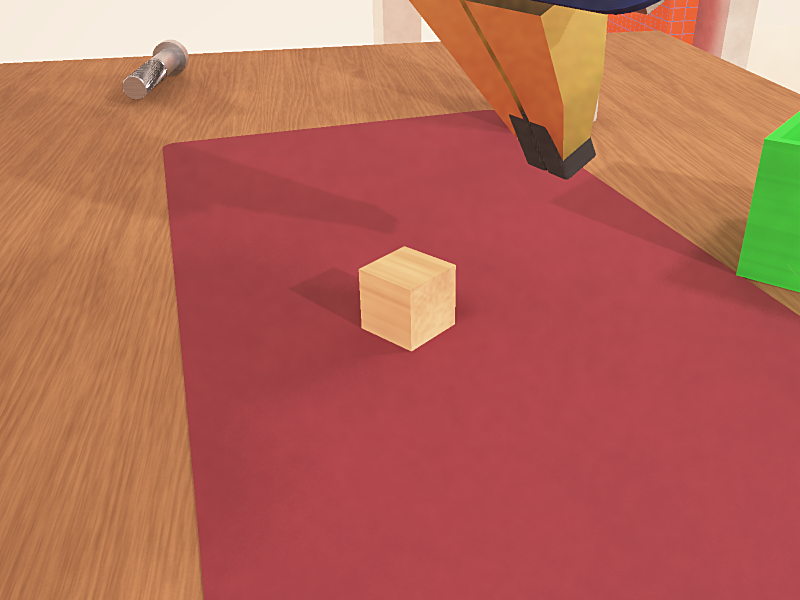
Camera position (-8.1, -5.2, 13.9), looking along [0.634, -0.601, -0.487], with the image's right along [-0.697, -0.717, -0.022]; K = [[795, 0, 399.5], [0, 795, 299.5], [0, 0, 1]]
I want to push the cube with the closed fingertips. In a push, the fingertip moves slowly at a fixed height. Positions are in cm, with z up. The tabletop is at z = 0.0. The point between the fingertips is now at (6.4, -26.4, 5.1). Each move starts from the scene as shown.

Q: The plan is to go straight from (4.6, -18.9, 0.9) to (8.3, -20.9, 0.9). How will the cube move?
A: It slides, and turns clockwise by about 30° (seen from above).

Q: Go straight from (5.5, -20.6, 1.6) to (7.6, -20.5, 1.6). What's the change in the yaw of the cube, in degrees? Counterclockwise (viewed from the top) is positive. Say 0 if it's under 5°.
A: -42

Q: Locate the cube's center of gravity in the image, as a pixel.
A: (407, 297)

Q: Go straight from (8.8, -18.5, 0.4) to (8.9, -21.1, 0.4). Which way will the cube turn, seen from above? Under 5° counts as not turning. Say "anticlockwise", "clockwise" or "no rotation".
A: clockwise

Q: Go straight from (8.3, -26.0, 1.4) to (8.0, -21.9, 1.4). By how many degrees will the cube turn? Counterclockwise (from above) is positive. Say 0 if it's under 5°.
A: -16

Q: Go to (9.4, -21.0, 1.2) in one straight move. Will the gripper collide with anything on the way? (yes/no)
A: yes

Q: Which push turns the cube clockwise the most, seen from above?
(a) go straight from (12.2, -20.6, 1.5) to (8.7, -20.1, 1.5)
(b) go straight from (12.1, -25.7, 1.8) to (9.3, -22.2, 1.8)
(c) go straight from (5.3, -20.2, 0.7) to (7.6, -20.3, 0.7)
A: (c)

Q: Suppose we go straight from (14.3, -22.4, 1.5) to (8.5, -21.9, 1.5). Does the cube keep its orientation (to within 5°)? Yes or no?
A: No

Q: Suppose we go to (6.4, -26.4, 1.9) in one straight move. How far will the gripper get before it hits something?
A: All the way

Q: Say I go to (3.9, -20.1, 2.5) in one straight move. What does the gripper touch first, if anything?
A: Nothing
